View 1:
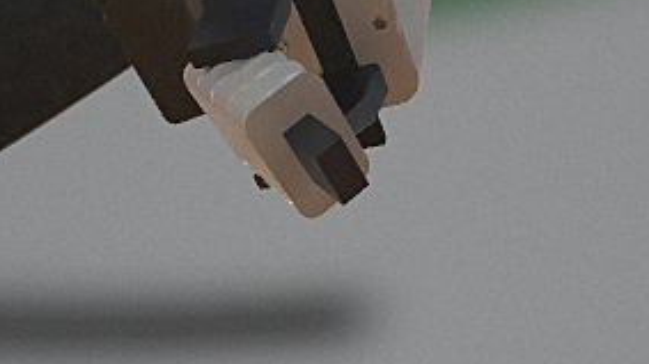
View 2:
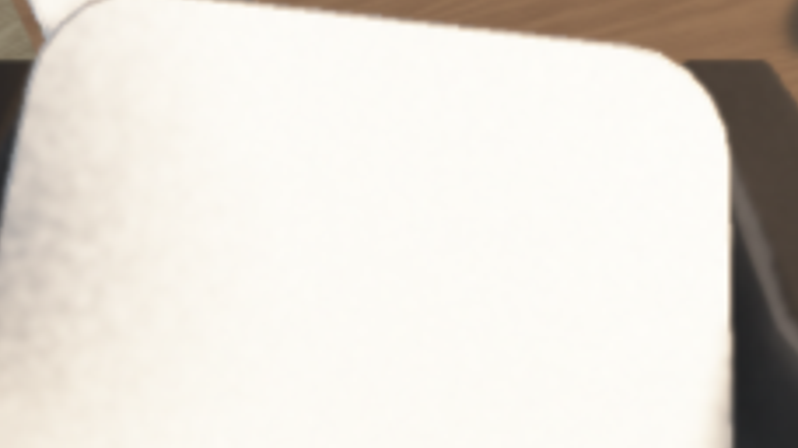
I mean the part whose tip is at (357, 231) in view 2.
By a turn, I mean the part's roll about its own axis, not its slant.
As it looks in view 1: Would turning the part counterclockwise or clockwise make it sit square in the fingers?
Clockwise

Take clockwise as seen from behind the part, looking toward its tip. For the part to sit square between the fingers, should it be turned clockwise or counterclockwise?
Counterclockwise

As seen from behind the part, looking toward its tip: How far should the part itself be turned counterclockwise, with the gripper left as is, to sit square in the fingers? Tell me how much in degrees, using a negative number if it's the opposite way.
+6
